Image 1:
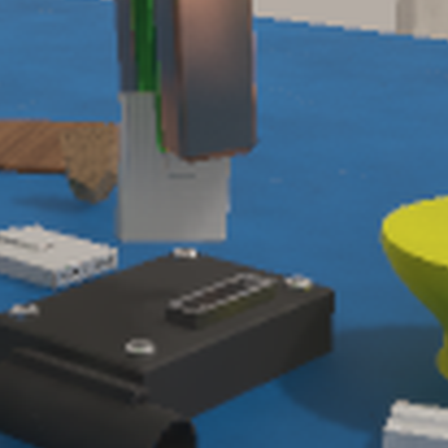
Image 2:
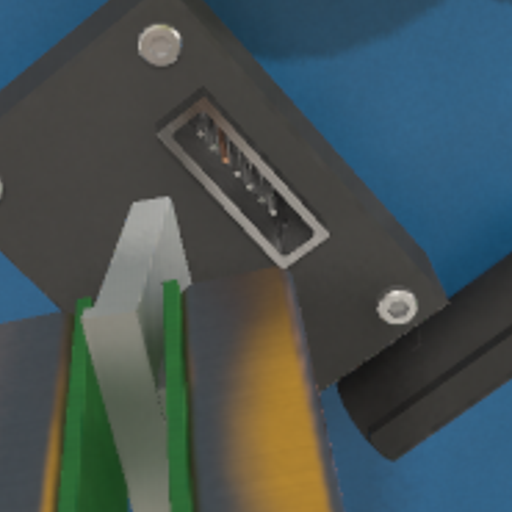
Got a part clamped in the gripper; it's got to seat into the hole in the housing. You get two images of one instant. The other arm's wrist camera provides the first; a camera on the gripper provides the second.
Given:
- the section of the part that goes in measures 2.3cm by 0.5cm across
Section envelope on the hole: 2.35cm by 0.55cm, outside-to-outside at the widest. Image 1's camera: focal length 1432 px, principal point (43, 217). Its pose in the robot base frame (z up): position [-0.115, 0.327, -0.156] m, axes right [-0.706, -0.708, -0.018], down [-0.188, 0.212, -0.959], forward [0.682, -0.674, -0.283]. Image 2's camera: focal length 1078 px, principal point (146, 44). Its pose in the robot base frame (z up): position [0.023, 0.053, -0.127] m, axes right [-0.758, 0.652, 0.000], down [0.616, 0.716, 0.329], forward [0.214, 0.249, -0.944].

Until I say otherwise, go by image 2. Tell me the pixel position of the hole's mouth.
(244, 185)
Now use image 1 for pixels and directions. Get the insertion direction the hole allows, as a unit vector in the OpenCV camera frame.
[0.02, 0.96, 0.28]
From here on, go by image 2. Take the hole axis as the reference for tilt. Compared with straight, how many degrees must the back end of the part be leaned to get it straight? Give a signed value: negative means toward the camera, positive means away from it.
+4.9°
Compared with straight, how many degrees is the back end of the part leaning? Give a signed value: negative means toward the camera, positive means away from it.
-4.9°
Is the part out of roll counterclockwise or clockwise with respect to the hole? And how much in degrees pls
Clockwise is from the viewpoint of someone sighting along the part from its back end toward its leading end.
27.2° clockwise
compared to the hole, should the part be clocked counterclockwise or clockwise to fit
counterclockwise
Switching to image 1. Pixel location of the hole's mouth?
(222, 293)
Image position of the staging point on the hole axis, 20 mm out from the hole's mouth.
(223, 197)
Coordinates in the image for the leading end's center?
(170, 239)
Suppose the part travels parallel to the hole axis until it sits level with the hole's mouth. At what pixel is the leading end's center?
(170, 279)
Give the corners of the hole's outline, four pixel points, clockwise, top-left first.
(173, 304), (246, 276), (268, 282), (195, 311)
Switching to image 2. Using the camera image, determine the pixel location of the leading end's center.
(171, 282)
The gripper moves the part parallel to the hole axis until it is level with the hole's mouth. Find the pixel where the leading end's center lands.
(170, 247)
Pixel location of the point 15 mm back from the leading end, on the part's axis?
(156, 346)
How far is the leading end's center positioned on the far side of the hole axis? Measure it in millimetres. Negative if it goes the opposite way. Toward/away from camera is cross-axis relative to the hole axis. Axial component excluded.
8
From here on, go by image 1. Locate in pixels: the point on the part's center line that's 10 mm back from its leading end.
(173, 192)
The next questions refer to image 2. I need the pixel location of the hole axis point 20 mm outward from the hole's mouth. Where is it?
(260, 266)
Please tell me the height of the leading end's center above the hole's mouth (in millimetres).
9
